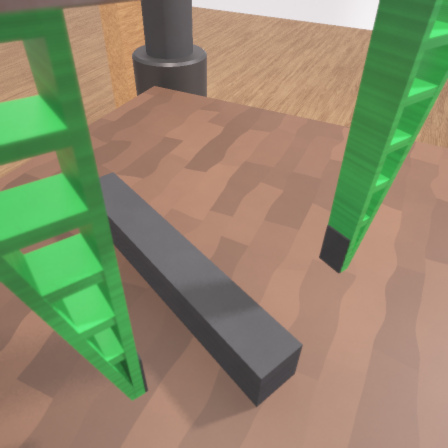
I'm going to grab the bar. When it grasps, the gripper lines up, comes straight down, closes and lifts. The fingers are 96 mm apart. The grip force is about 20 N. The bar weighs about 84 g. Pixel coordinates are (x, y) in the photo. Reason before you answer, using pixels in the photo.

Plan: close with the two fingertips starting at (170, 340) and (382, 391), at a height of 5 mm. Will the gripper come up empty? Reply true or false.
Way in: clear.
The fingers overlap it by 19 mm from their tips.
They meet a corner or a slope.
That's too steep for friction to hold.
Answer: true
